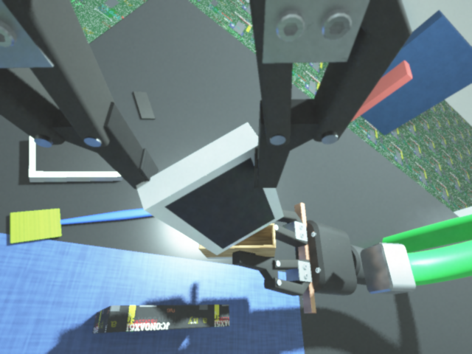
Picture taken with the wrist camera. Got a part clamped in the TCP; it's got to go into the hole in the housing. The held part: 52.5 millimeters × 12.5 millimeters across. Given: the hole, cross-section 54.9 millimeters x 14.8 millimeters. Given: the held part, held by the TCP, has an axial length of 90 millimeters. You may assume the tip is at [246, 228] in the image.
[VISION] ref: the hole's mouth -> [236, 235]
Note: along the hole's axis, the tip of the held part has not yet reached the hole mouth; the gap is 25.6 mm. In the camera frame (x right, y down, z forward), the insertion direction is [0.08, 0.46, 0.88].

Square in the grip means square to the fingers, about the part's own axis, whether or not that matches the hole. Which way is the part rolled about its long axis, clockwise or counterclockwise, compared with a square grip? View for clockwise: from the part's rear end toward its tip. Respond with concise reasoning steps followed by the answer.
Across its tip, its midline runs from [213, 247] to [279, 209]
Square in the fingers, that would run from [210, 230] to [284, 225]
So it's rolled about 27° counterclockwise
=> Counterclockwise
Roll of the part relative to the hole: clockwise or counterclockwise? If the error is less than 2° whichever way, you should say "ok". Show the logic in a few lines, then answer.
Across its tip, its midline runs from [213, 247] to [279, 209]
Matched to the hole, that would run from [210, 230] to [284, 225]
So it's rolled about 27° counterclockwise
=> Counterclockwise
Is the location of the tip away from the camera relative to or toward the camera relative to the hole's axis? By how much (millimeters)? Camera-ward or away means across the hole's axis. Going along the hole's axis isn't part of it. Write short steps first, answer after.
Tip at [246, 228], hole at [236, 235]
Gap along the axis ≈ 25.6 mm
Pushed straight in, it lands at [248, 238]
Its miss has a component of 5.3 px toward the camera
Scale that way ≈ 1.26 px/mm
Offset = 5.3 / 1.26 = 4.2 mm
=> 4.2 mm toward
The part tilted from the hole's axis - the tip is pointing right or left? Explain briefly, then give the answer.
Tip at [246, 228]
50 mm back along its center line: [226, 201]
If it were straight, that would be at [240, 199]
The difference has a component of 14.3 px left
At about 1.9 px/mm, that's 14.3 / 1.9 = 7.5 mm
Its rear end leans asin(7.5 / 50) = 9° that way, so its tip points right
=> Right
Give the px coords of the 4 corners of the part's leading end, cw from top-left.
[209, 239], [274, 201], [283, 216], [216, 255]
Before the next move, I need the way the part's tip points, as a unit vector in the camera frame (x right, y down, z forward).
[0.23, 0.44, 0.87]
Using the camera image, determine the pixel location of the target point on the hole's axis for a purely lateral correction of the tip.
[233, 225]
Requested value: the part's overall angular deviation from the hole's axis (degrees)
9
